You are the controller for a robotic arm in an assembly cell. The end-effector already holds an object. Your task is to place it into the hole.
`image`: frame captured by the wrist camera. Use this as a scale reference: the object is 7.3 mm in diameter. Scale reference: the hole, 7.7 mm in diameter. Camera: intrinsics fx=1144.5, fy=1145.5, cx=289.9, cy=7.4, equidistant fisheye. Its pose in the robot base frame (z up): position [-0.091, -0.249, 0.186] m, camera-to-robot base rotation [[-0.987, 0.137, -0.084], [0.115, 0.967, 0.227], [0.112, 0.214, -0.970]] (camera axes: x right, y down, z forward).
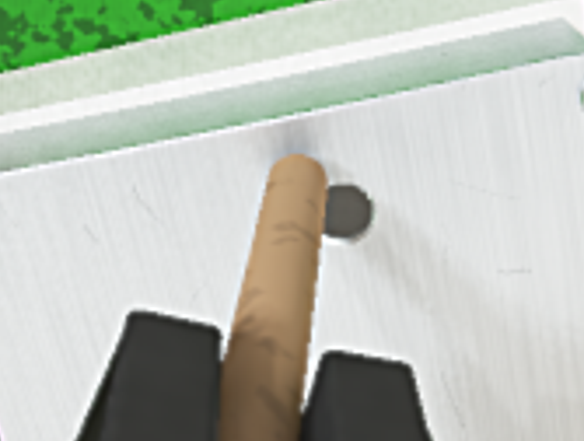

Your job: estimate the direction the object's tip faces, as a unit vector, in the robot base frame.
[-0.18, 0.01, -0.98]

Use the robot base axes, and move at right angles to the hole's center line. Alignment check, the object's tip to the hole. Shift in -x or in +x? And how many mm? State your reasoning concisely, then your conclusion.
Move right ≈ 4.9 mm, along [-1.00, -0.03, 0.08]
Move away from the camera ≈ 7.2 mm, along [-0.03, 1.00, -0.01]
x: 4.9 × -1.0 + 7.2 × -0.03 = -5.1 mm
Final answer: 5.1 mm -x

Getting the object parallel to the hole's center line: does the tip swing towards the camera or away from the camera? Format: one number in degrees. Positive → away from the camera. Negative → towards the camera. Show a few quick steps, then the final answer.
If it were straight, the object would be seen about 22° from end-on
It's seen about 22° from end-on
Its rear end leans 22 - 22 = 0°
Final answer: 0

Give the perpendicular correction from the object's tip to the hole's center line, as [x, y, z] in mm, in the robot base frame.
[-5.0, 7.1, 0.4]

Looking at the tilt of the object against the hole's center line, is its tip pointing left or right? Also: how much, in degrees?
6° right

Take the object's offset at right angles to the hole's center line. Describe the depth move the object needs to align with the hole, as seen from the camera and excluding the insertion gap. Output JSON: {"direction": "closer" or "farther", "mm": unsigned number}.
{"direction": "farther", "mm": 7.2}

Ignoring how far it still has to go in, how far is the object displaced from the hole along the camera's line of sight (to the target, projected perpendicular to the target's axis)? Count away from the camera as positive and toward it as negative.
-7.2 mm

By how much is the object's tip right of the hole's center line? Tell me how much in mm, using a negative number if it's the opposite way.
-4.9

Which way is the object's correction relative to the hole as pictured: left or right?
Right
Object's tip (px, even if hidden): [298, 179]
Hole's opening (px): [342, 214]
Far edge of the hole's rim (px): [346, 241]
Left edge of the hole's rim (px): [312, 218]
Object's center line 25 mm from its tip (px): [281, 271]
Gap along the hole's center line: 4.1 mm
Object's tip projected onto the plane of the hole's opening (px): [296, 167]
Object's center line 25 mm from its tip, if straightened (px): [307, 272]
